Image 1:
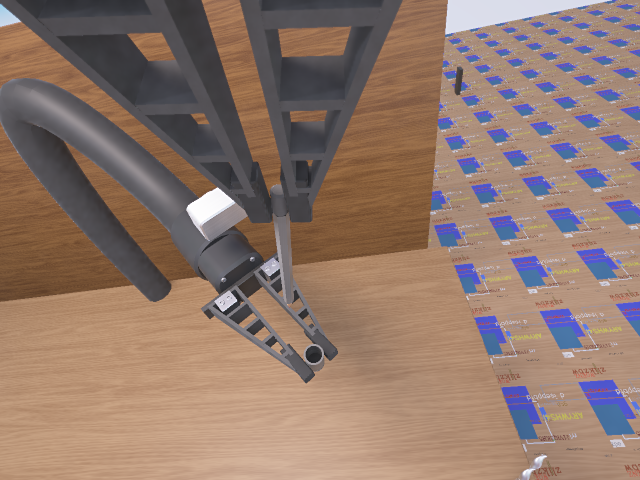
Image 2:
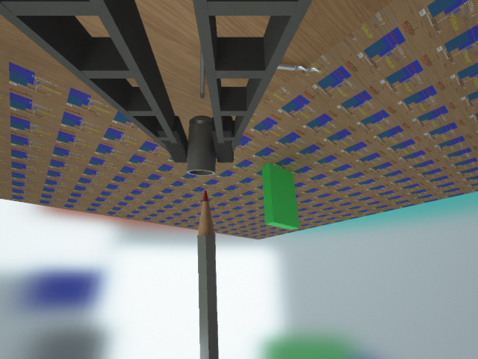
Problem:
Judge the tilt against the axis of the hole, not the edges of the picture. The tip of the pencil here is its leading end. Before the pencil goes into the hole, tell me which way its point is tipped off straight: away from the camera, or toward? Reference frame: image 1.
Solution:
Away
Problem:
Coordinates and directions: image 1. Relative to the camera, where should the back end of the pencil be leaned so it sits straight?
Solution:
Away from the camera
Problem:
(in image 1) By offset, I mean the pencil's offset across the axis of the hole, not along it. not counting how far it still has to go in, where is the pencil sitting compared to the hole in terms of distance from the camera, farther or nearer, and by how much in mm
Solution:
farther, 38.2 mm
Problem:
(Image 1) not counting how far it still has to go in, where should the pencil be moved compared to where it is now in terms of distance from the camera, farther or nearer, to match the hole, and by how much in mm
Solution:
nearer, 38.2 mm
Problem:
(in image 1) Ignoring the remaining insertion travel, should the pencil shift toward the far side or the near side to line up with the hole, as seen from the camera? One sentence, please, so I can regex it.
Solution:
It should shift toward the near side.
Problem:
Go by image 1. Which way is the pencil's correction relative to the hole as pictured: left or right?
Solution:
Right
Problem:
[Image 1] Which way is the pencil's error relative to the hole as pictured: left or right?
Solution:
Left
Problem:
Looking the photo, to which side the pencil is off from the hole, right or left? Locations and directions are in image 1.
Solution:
Left
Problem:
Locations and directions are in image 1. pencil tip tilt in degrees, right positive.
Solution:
-4.2
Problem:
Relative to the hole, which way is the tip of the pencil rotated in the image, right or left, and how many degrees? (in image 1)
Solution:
Left, 4.2 degrees
